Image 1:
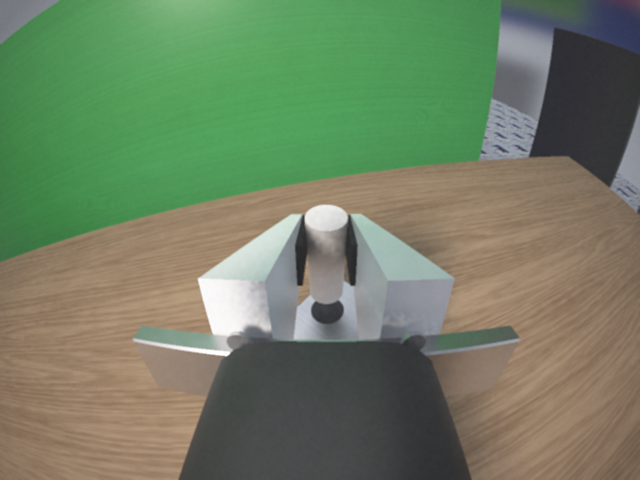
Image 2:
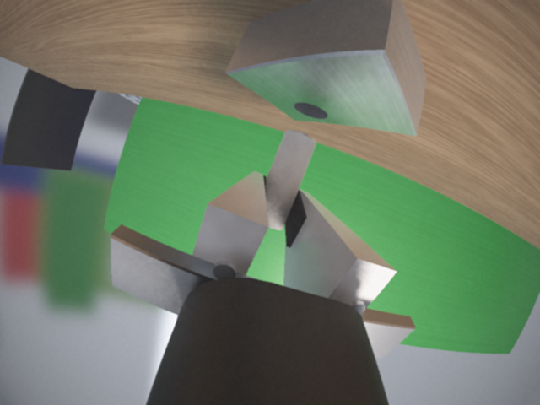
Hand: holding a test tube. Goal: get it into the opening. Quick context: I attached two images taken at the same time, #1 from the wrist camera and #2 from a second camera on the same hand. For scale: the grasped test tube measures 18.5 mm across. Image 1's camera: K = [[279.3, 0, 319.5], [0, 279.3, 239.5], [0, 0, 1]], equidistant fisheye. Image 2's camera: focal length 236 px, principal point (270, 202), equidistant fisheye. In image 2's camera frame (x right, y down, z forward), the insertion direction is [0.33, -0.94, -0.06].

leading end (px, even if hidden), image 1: (326, 291)
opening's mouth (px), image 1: (327, 309)
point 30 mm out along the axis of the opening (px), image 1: (325, 277)
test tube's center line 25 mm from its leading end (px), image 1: (326, 260)
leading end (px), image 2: (301, 136)
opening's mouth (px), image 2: (310, 111)
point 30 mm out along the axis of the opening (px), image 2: (293, 160)
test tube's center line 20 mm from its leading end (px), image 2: (288, 169)
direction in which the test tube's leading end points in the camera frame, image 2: [0.37, -0.93, -0.06]
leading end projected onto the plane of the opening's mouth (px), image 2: (309, 112)
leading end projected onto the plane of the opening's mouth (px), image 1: (327, 306)
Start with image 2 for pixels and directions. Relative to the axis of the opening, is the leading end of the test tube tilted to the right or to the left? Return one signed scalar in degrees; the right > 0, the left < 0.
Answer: +2.4
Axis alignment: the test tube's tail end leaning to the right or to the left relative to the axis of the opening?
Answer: left
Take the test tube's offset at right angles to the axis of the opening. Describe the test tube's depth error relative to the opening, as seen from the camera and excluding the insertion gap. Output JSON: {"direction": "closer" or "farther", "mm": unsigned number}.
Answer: {"direction": "farther", "mm": 2}
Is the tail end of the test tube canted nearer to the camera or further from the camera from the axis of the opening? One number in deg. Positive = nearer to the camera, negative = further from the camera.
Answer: +0.3
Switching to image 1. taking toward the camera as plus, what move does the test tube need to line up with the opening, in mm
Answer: +2 mm
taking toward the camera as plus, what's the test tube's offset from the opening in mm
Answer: -2 mm
